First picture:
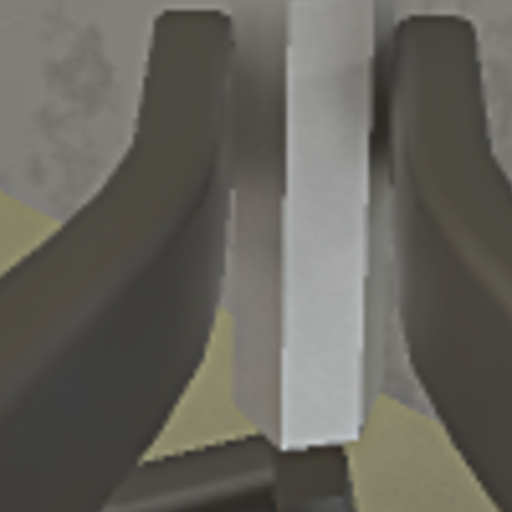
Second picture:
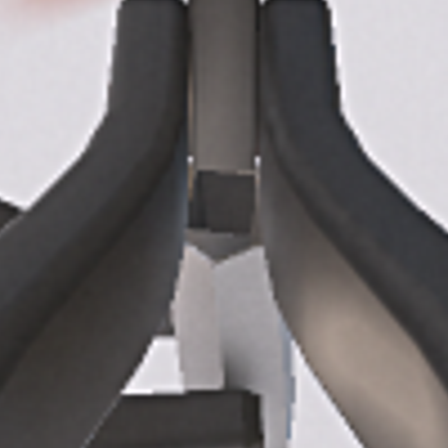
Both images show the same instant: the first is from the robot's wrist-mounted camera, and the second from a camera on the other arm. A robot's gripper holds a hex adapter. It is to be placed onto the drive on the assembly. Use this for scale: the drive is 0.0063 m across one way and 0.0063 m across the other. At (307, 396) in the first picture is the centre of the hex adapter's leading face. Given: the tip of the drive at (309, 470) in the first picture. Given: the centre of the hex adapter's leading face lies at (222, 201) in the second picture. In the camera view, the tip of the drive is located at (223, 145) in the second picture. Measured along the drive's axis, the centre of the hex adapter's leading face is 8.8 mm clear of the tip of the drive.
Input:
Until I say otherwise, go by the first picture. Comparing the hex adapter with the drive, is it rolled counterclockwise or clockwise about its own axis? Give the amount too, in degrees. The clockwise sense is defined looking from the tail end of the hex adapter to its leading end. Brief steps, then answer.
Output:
Across its leading end, its midline runs from (236, 405) to (377, 387)
Matched to the drive, that would run from (235, 396) to (379, 396)
So it's rolled about 9° counterclockwise
Answer: 9° counterclockwise

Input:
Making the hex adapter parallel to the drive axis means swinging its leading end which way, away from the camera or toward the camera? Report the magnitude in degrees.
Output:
2° away

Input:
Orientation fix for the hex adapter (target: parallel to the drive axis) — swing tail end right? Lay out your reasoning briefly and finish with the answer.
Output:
Leading end at (307, 396)
30 mm back along its center line: (314, 103)
If it were straight, that would be at (251, 120)
The difference has a component of 65.5 px right
At about 12.29 px/mm, that's 65.5 / 12.29 = 5.3 mm
Its tail end leans asin(5.3 / 30) = 10° that way, so its leading end points left
Answer: no
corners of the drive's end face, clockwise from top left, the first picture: (274, 445), (343, 436), (346, 495), (275, 505)
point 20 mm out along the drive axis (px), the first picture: (274, 299)
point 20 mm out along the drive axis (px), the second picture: (223, 289)
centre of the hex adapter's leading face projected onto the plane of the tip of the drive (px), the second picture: (222, 136)
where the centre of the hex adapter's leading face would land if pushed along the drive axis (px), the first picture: (322, 470)
